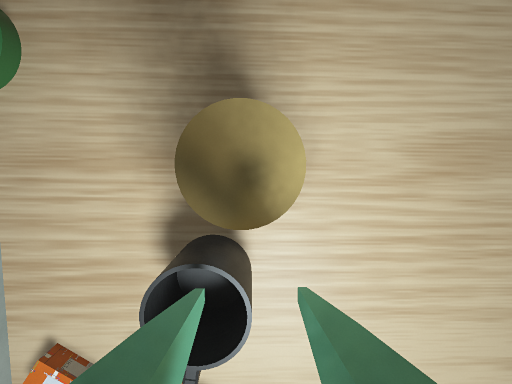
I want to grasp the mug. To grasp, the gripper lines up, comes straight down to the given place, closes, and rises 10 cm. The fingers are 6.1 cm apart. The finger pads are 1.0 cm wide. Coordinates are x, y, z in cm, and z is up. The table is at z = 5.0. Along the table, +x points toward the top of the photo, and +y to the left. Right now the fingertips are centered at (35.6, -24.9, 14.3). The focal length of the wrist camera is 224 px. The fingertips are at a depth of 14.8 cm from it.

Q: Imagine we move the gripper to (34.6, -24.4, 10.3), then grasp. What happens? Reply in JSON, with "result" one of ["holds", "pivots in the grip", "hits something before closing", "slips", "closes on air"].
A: {"result": "holds"}

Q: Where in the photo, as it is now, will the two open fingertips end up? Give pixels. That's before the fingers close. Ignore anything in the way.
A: (209, 280) and (281, 279)

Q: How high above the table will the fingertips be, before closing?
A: 5.3 cm

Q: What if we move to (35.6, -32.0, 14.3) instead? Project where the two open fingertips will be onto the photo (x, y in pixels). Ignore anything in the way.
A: (311, 293) and (402, 292)

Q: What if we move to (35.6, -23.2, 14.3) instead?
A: (178, 295) and (271, 293)

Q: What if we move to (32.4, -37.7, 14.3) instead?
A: (395, 338) and (482, 337)
